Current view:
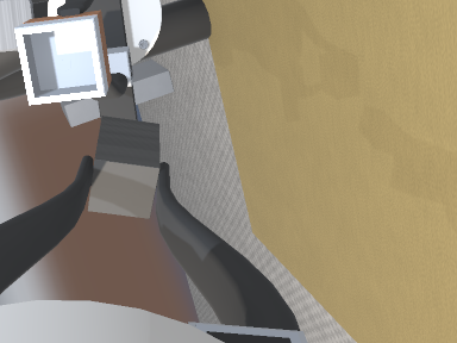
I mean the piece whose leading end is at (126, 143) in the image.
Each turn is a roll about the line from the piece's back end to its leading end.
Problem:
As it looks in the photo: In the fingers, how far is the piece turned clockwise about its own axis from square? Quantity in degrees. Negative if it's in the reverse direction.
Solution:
4
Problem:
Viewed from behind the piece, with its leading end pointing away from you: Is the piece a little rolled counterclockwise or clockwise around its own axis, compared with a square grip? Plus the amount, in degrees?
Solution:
clockwise, 4 deg
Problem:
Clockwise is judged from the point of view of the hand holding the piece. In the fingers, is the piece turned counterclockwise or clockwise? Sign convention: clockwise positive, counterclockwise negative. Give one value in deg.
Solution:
4
